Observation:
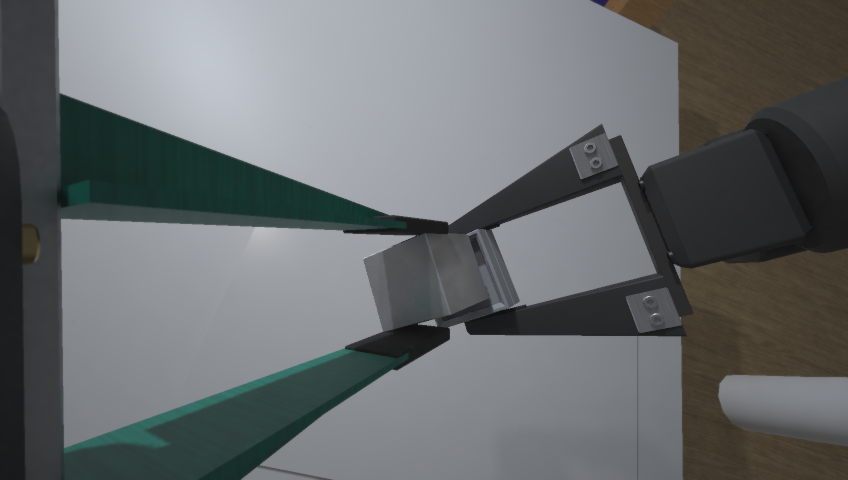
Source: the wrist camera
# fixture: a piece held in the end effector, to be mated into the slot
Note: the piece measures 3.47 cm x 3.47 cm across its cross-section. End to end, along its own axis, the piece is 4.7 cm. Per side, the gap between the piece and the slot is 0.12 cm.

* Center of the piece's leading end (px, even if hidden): (449, 275)
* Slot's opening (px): (457, 281)
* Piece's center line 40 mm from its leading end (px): (411, 282)
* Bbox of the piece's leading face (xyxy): [415, 235, 487, 312]
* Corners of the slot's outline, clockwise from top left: (419, 261), (474, 237), (500, 303), (441, 322)
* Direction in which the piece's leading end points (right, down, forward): [0.49, -0.01, 0.87]
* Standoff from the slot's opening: 0.0055 m
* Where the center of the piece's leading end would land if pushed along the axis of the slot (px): (454, 274)

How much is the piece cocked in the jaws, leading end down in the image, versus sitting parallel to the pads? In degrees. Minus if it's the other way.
0

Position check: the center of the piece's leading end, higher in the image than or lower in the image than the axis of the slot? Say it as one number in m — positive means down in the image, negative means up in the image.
-0.0041

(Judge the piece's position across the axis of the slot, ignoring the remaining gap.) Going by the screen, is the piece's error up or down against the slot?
The error is up on the screen.

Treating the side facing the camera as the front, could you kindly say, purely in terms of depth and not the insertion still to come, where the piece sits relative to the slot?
Behind it

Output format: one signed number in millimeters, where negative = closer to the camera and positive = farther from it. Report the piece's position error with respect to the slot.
1.1

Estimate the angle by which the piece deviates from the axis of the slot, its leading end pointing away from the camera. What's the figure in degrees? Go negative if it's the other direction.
1

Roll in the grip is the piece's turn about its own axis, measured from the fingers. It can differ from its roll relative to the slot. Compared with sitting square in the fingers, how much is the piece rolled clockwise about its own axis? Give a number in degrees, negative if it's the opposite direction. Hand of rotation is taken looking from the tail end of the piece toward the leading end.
-18

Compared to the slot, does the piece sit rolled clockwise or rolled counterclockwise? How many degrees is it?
Clockwise, 3°
